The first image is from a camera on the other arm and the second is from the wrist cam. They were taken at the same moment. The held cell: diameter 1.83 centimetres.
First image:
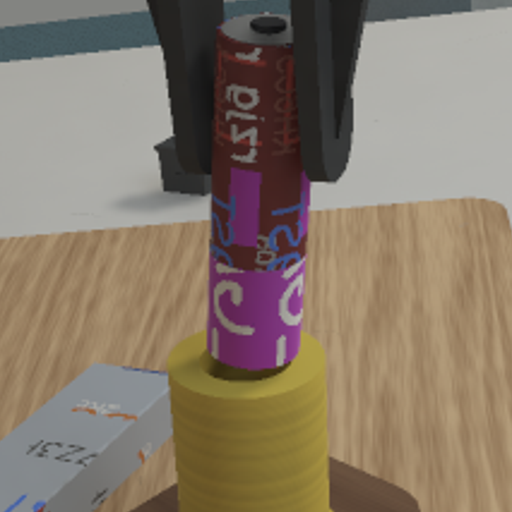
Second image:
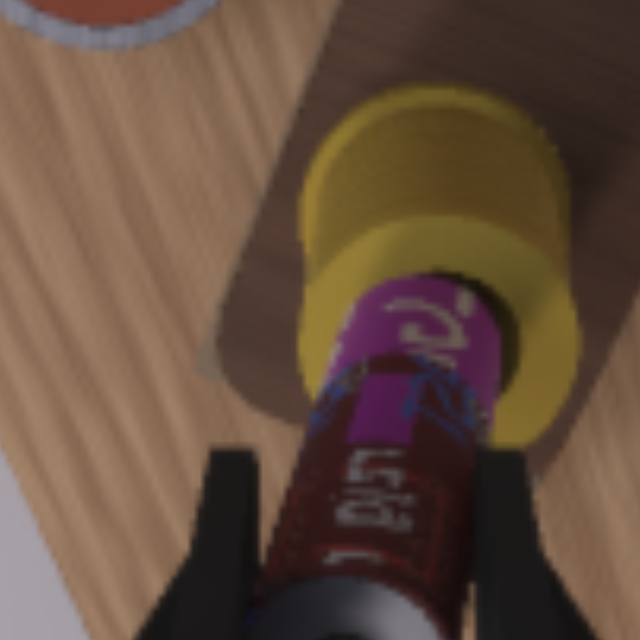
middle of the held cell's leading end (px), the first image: [252, 346]
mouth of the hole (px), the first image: [245, 358]
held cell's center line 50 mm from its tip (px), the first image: [264, 109]
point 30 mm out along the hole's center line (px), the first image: [238, 221]
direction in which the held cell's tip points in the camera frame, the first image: [0.02, 0.85, 0.52]
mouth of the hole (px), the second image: [438, 348]
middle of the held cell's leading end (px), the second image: [419, 351]
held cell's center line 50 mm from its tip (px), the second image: [367, 574]
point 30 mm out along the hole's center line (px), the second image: [441, 468]
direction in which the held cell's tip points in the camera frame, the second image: [0.12, -0.45, 0.88]
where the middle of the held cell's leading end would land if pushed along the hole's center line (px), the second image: [419, 338]
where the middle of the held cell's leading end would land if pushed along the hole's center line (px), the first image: [253, 362]

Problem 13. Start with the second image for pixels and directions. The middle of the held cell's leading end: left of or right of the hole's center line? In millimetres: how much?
left, 2.1 mm

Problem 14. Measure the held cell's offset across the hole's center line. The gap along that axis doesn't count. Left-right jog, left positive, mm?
-2.1 mm

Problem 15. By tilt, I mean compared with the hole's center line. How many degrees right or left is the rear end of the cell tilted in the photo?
5.3° left.

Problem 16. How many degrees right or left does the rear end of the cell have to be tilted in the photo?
5.3° right.

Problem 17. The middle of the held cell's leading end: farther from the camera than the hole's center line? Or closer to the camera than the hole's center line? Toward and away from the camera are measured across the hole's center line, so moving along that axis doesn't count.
closer

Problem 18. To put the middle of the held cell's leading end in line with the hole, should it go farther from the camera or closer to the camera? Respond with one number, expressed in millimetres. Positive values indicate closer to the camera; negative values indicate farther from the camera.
-1.2

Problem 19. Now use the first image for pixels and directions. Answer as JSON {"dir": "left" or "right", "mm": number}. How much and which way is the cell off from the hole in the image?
{"dir": "right", "mm": 1.6}

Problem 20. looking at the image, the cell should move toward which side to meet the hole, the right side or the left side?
the left side

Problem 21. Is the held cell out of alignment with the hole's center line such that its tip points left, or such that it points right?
left
